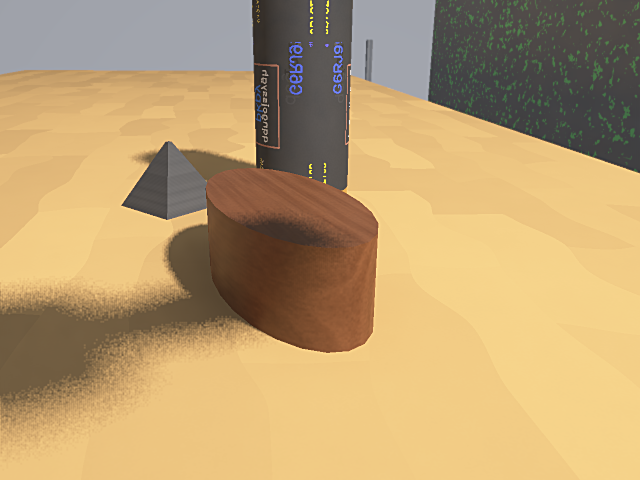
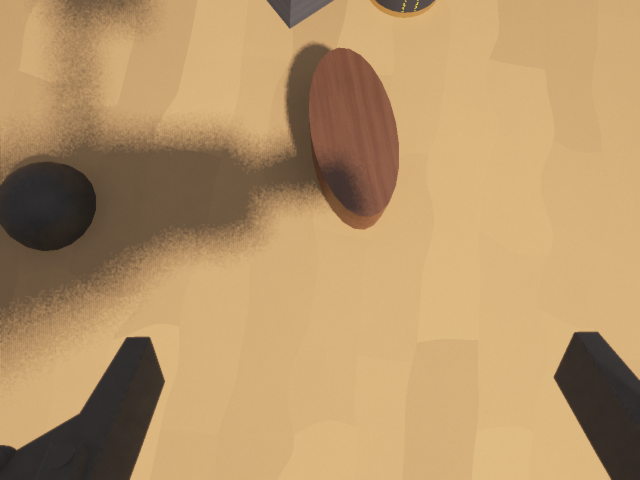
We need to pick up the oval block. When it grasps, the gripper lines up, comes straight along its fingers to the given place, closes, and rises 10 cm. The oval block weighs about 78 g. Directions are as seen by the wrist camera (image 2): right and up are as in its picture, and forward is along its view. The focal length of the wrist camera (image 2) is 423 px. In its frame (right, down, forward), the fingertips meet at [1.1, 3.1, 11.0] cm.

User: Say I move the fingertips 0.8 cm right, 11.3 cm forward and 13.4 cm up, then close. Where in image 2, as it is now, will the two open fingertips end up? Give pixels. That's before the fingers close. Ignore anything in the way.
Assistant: [255, 45] and [454, 43]

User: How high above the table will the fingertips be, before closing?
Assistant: 5.7 cm

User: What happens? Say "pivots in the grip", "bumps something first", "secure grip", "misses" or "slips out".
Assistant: misses

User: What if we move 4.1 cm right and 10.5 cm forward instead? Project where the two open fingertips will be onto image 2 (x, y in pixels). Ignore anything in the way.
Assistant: [318, 301] and [526, 299]

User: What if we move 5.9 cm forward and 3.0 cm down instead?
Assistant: [214, 393] and [478, 390]

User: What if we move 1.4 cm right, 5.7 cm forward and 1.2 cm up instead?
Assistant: [249, 289] and [515, 286]

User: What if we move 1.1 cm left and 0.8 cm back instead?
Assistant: [101, 370] and [538, 365]
